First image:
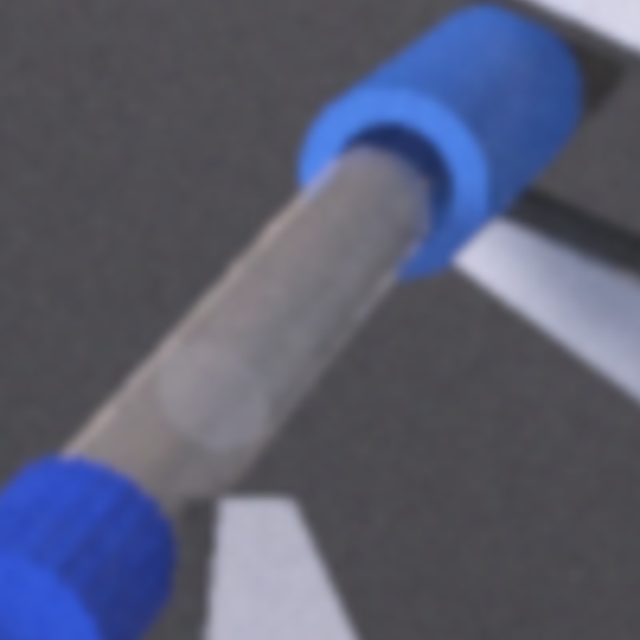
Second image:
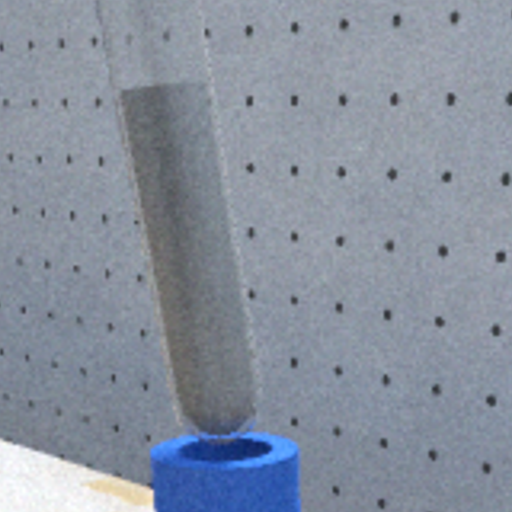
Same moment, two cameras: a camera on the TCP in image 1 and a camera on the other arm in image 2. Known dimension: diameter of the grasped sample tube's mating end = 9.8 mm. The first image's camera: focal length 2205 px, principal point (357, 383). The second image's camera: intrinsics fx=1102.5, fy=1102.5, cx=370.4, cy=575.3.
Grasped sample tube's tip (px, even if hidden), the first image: (389, 186)
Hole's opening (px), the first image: (393, 184)
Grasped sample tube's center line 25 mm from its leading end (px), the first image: (272, 326)
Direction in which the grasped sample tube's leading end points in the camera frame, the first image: [0.35, -0.48, 0.81]
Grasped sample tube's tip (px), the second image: (224, 440)
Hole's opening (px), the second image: (224, 449)
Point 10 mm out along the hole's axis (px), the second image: (220, 357)
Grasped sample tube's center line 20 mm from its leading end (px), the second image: (191, 252)
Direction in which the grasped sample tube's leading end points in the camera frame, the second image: [0.12, 0.92, 0.38]
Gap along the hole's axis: 1 mm
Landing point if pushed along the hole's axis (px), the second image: (225, 449)
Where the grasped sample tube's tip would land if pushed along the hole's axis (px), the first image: (393, 183)
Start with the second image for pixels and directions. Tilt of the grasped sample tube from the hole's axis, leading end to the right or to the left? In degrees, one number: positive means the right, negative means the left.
6.8
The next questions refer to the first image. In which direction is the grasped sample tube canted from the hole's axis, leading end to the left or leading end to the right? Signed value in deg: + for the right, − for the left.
0.8
